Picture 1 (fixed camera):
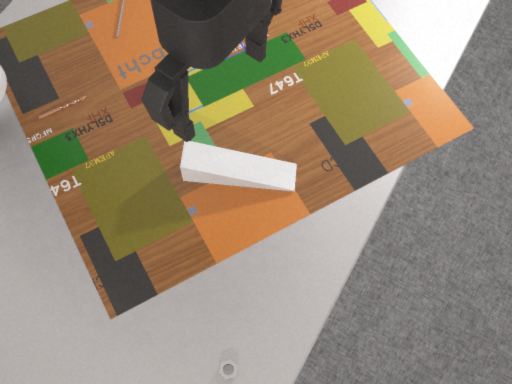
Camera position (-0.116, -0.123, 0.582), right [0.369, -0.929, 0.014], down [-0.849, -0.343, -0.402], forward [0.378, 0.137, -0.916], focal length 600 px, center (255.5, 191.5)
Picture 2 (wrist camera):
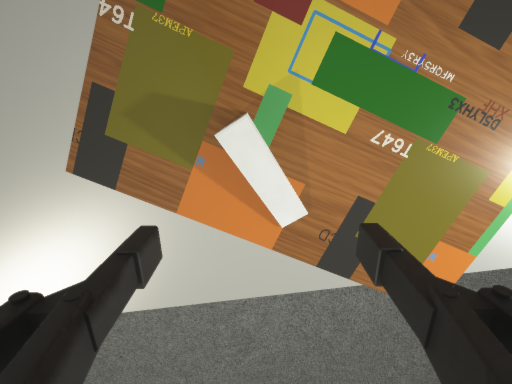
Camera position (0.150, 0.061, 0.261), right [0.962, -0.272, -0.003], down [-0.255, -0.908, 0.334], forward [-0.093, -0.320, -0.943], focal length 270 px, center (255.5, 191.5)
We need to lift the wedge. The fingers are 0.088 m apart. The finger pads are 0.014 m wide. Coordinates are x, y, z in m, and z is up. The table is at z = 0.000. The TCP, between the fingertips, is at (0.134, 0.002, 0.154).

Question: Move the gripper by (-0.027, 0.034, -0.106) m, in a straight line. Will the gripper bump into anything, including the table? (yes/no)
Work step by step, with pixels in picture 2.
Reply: Path of the gripper's tip: (258, 240) to (212, 145)
Height above the table: 0.154 m to 0.049 m
Nothing is in the way.
Answer: no

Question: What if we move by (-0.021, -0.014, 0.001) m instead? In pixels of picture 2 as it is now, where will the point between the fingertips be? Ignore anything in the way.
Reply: (223, 278)

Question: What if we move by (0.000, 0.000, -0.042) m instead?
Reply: (258, 205)

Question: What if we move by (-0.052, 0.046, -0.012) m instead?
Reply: (121, 167)

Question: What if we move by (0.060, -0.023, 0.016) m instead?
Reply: (418, 275)

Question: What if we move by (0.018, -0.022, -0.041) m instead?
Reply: (296, 231)

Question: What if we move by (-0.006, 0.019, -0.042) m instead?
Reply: (238, 177)

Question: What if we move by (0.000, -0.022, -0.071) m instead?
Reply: (266, 217)

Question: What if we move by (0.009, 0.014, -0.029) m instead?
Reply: (267, 188)
